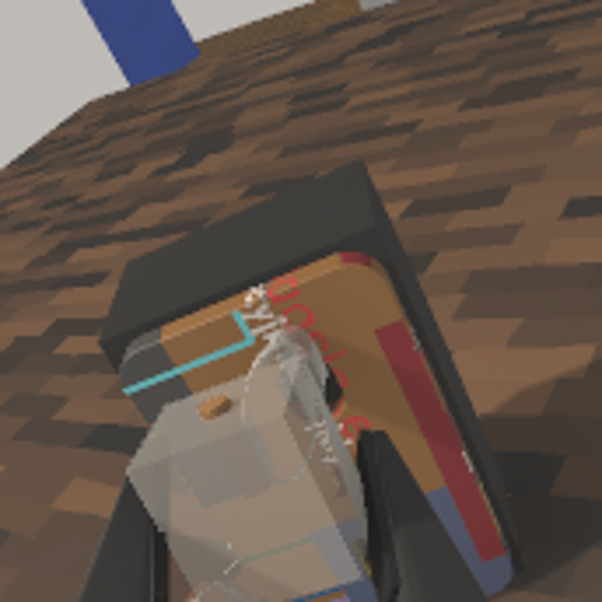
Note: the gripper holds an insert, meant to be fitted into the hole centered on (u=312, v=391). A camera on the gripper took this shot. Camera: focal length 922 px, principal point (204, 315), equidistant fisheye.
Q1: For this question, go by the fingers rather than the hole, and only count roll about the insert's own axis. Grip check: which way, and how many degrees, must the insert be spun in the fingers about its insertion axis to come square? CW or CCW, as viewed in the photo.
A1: CW 25°

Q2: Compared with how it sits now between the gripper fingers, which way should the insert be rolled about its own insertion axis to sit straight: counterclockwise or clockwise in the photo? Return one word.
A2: clockwise

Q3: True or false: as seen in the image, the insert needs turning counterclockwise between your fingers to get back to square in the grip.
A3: False

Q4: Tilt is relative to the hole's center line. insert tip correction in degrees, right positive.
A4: -7

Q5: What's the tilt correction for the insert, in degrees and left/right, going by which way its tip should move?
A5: 7° left

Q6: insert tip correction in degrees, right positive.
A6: -7

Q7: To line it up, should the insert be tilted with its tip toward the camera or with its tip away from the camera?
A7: Tilt it 10° with its tip toward the camera.

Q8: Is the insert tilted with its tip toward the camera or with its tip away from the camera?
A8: It's tilted 10° with its tip away from the camera.

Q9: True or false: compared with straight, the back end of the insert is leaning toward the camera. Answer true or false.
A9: true

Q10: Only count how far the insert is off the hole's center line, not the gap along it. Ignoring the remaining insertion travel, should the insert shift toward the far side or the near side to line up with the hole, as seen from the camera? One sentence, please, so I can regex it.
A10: It should shift toward the far side.

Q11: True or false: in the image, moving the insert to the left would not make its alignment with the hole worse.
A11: False
